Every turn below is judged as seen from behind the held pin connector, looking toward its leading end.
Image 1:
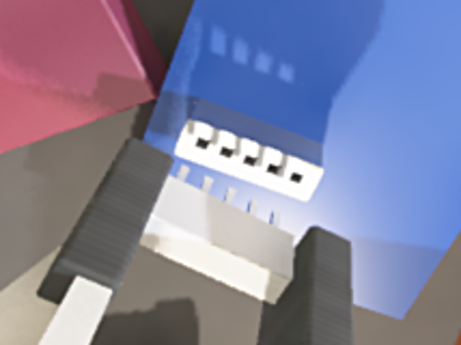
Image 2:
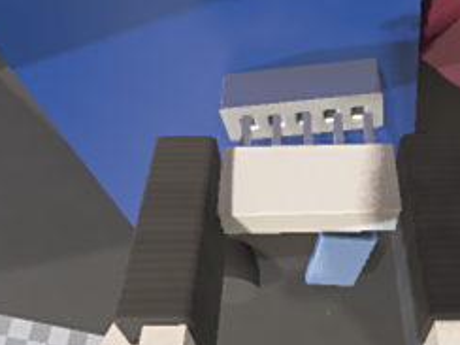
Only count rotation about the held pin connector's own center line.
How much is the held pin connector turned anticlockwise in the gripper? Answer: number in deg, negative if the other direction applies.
0
